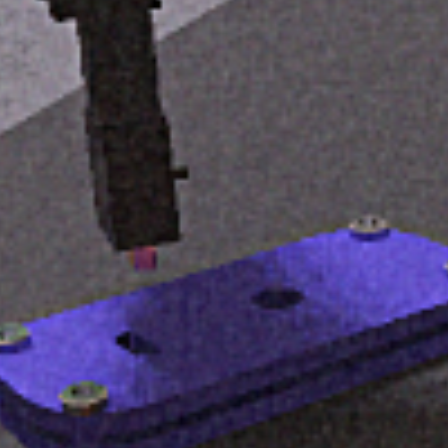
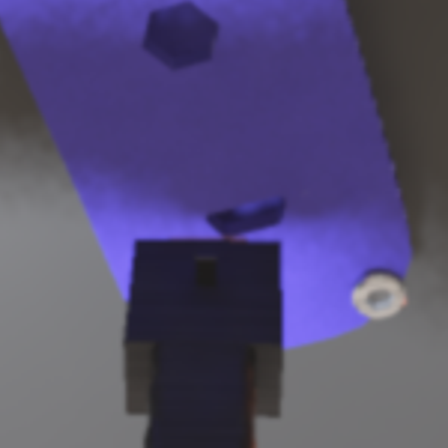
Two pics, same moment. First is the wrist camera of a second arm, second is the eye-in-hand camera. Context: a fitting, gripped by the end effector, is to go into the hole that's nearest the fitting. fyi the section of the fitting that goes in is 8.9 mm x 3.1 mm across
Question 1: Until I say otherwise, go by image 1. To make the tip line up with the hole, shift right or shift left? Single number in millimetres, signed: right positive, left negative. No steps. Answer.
-2.0

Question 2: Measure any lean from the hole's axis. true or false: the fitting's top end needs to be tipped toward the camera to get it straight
true

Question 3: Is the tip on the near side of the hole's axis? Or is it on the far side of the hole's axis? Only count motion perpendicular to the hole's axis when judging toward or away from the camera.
Far side

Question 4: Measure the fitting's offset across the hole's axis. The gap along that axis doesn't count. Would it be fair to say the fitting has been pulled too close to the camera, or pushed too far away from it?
pushed

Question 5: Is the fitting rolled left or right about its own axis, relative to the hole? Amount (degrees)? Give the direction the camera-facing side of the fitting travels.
Left, 18 degrees

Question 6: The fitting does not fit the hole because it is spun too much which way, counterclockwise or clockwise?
clockwise
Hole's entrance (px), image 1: [135, 344]
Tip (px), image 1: [141, 263]
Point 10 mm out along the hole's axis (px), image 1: [128, 280]
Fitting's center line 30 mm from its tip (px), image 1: [118, 63]
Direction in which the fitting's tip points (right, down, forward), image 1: [0.10, 0.96, 0.27]
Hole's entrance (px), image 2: [248, 218]
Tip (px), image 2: [208, 248]
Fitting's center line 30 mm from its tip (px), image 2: [201, 431]
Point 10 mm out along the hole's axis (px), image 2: [250, 267]
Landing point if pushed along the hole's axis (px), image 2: [208, 198]
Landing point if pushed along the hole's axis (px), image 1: [147, 328]

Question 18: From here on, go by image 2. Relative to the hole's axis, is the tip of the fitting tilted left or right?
Right
